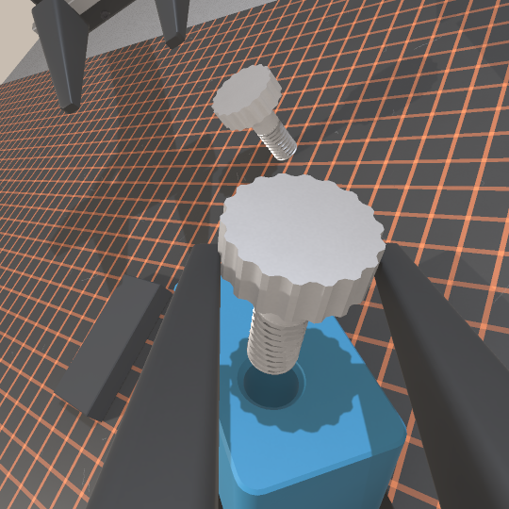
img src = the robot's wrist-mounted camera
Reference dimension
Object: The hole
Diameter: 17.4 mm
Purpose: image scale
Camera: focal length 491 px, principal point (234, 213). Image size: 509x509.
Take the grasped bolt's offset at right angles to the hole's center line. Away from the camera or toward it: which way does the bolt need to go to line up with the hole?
toward
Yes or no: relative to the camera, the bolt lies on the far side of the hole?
Yes
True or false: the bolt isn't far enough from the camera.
False
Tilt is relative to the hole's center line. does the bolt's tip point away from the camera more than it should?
yes
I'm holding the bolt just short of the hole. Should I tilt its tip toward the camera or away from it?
Toward the camera.
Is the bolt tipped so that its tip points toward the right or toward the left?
Its tip points toward the left.
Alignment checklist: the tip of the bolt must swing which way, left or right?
right
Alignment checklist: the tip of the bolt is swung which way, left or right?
left
